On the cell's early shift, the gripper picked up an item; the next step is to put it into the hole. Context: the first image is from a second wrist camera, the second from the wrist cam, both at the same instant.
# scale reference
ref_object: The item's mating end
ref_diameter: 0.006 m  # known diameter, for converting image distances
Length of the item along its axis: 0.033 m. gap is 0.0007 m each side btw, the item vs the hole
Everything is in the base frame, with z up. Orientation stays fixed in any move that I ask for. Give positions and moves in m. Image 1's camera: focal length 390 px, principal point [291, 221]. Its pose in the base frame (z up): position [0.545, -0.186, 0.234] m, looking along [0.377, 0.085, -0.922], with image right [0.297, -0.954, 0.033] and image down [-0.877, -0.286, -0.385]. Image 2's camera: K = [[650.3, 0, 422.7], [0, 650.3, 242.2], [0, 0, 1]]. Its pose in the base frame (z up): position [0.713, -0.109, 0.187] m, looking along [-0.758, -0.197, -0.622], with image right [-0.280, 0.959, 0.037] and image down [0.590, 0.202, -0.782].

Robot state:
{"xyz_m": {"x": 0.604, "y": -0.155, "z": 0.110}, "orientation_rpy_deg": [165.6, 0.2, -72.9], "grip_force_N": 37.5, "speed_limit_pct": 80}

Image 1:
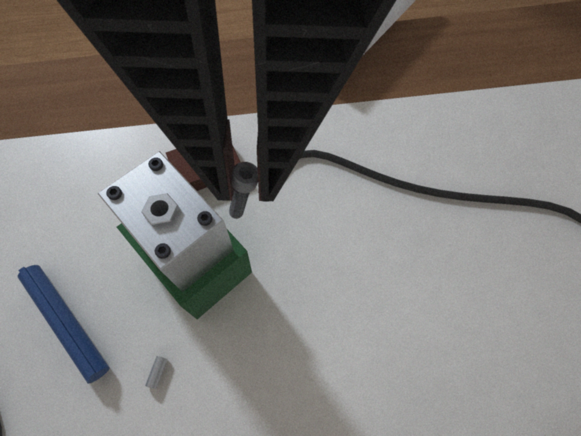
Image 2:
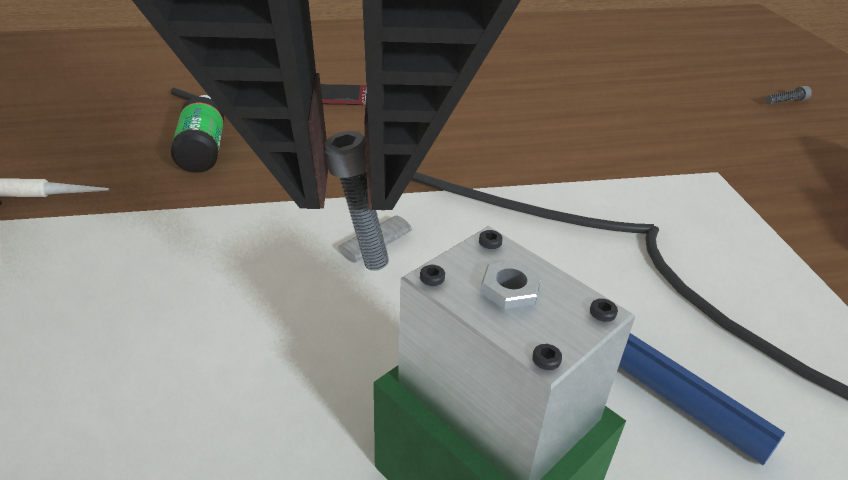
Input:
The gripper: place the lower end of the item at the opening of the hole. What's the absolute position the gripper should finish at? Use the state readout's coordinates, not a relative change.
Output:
{"x": 0.597, "y": -0.124, "z": 0.108}

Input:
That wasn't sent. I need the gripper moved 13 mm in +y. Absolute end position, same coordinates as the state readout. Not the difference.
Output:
{"x": 0.604, "y": -0.142, "z": 0.110}
